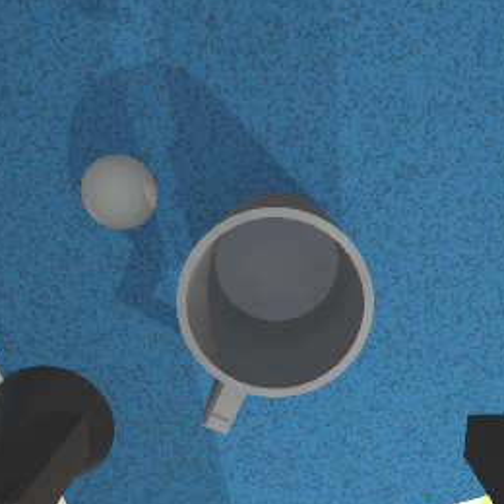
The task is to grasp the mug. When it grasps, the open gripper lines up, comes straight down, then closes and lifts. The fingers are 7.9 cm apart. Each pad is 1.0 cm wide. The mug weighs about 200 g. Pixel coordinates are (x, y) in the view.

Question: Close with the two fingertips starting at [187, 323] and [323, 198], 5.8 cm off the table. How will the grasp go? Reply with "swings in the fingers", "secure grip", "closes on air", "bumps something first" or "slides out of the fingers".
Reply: secure grip
